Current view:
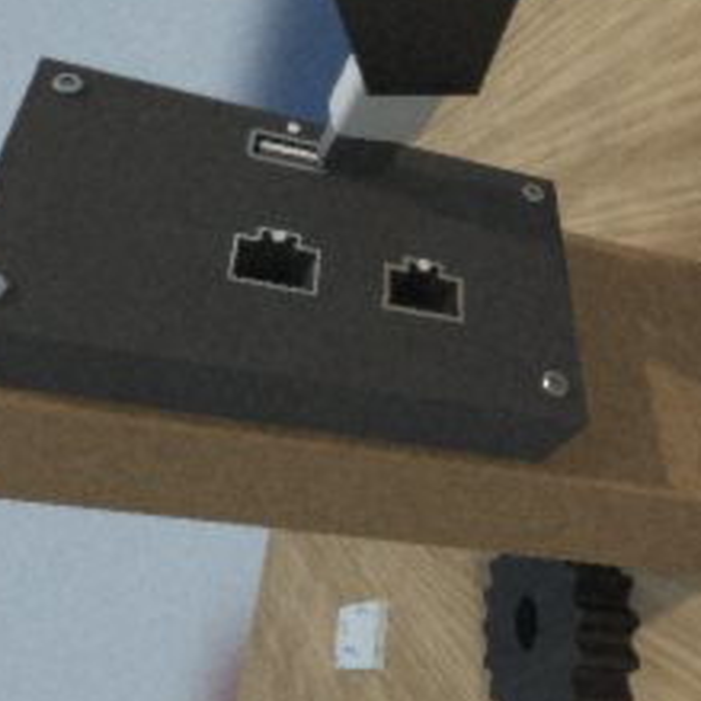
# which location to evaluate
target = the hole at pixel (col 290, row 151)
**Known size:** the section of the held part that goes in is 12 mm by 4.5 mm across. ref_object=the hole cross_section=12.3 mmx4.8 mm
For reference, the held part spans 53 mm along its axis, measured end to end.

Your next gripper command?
Swing the held part's tail end 3.3° left and 4.4° to the far side, pivoting on its tip. Roll it 10.8° clockwise, as seen from its tail end. Shift the held part 10 mm left and 2 mm to the near side. Then slide it straight in.
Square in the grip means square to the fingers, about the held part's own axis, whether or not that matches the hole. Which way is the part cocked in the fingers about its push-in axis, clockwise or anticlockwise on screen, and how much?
anticlockwise, 11.0°
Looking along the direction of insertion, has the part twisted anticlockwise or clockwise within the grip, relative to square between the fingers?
anticlockwise
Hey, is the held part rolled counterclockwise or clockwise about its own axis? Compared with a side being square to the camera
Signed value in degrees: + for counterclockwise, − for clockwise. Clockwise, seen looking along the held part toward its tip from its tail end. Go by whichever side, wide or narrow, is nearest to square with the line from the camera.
29.5
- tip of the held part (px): (350, 162)
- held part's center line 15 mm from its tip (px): (379, 110)
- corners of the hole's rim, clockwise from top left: (255, 132), (326, 149), (324, 170), (252, 153)
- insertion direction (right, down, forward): [-0.34, 0.59, 0.73]
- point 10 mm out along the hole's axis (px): (303, 111)
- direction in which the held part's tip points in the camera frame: [-0.37, 0.51, 0.77]
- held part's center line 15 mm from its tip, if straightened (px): (376, 103)
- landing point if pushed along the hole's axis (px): (349, 164)
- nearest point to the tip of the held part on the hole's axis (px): (290, 149)
